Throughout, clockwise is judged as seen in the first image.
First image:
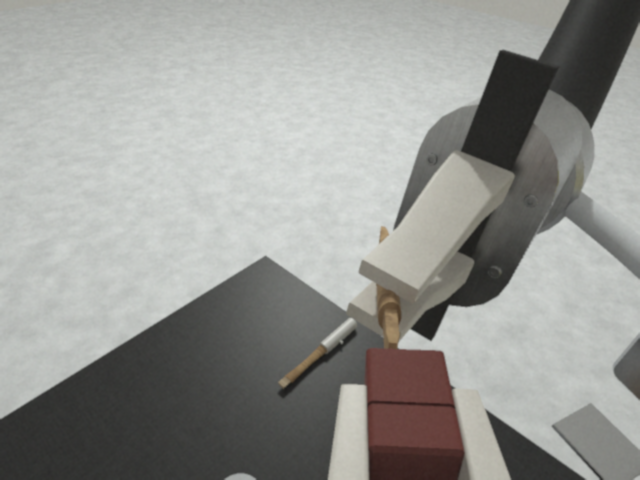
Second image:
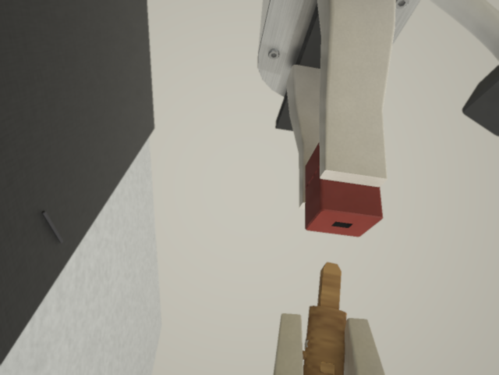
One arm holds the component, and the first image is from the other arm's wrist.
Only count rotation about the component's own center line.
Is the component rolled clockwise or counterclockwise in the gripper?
counterclockwise
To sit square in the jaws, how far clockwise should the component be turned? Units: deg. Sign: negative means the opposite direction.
9
